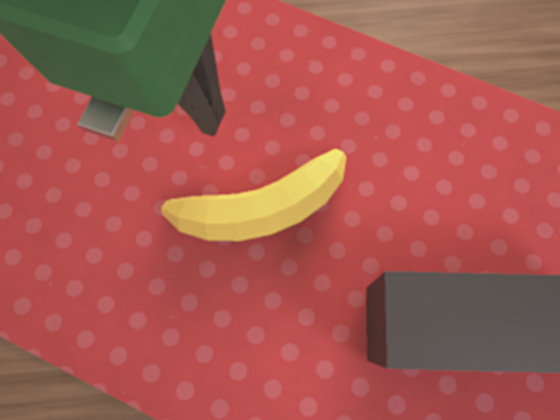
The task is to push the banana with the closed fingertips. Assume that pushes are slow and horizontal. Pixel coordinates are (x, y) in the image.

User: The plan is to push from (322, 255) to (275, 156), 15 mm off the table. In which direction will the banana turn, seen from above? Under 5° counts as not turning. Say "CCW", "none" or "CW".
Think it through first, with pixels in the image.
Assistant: In the image, it goes mostly up.
The center of mass is at (261, 203).
The push's line passes right of the center of mass.
Pushing up, right of the center of mass, turns it counterclockwise.
Answer: CCW
